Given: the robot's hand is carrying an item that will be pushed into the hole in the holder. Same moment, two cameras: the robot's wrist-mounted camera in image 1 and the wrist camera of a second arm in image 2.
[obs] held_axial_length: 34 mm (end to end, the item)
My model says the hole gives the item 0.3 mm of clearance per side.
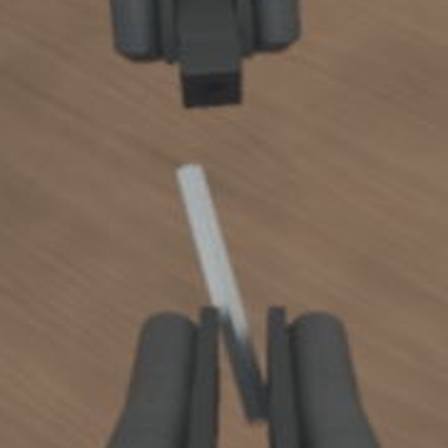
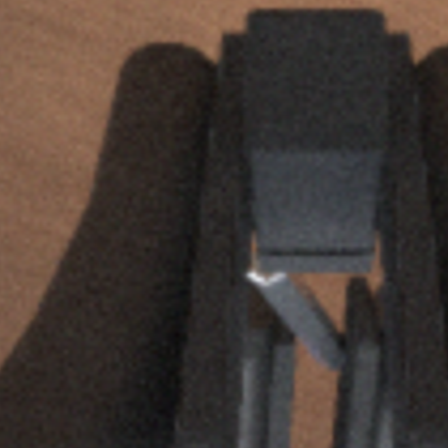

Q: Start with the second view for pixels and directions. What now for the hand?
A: Tilt the item's tail end 10 deg to the left, pivoting on its tip. Move the item 3.9 mm to the right. Then push it straight in.
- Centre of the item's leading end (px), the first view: (188, 170)
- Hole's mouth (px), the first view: (212, 90)
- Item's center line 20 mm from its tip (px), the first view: (229, 313)
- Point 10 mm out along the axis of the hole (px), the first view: (218, 154)
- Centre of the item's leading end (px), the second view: (267, 263)
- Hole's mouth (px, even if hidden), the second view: (315, 217)
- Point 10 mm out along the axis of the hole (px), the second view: (315, 255)
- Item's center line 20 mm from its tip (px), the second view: (310, 323)
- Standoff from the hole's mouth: 12.0 mm
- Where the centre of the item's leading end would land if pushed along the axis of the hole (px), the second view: (262, 218)
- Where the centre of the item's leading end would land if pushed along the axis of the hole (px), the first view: (183, 92)
